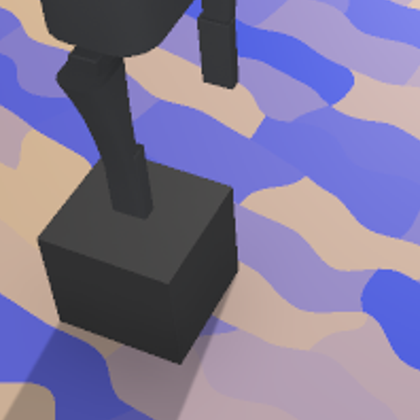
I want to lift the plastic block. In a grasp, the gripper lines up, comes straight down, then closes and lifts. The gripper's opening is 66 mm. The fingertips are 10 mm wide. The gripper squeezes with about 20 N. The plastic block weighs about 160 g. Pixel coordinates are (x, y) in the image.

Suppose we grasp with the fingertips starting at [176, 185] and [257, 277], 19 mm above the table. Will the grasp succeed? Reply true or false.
false
